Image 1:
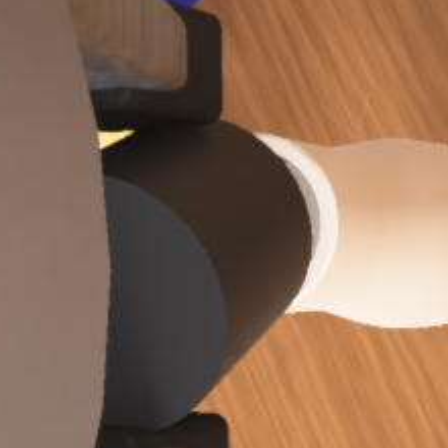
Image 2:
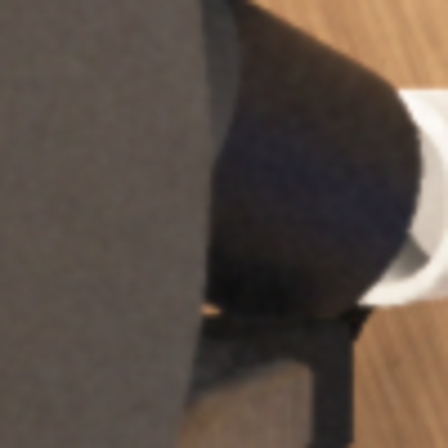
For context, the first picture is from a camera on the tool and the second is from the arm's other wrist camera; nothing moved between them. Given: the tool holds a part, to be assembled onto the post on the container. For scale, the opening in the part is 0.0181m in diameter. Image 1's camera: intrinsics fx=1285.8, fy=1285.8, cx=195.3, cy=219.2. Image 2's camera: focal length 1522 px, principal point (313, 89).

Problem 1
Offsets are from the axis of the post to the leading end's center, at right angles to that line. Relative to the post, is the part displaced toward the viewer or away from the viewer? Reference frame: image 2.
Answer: Toward the viewer
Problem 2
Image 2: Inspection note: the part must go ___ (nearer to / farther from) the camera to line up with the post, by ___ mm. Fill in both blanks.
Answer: Farther from, 0.7 mm
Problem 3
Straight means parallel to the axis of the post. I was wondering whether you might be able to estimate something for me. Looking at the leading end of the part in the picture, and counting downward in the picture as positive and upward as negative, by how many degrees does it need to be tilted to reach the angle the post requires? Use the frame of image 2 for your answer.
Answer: -18°
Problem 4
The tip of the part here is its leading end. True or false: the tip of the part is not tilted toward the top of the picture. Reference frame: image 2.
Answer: True
